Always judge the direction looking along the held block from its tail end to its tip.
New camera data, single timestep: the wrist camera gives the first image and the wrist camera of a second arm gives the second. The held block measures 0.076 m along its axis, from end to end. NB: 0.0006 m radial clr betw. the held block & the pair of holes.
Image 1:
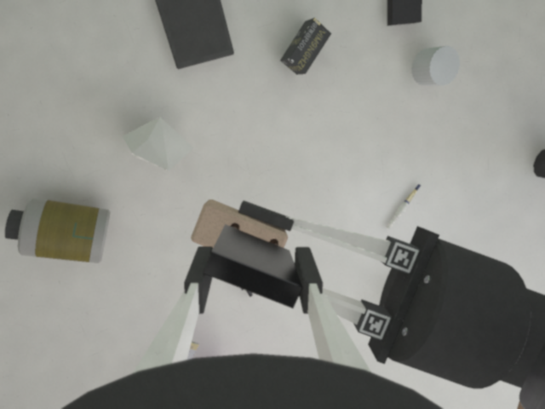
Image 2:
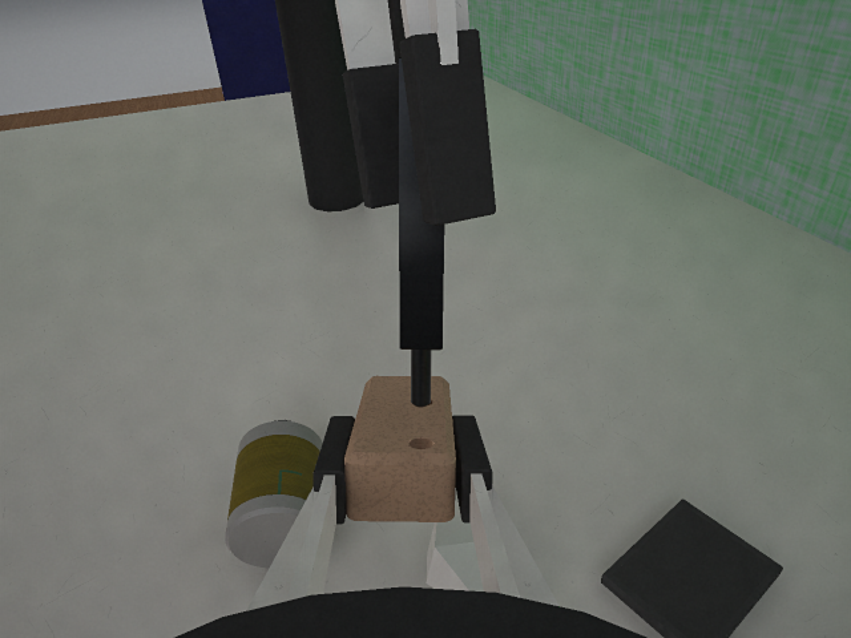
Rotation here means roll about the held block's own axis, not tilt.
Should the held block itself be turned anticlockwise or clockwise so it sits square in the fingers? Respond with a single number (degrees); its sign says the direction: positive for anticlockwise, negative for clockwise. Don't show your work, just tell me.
22
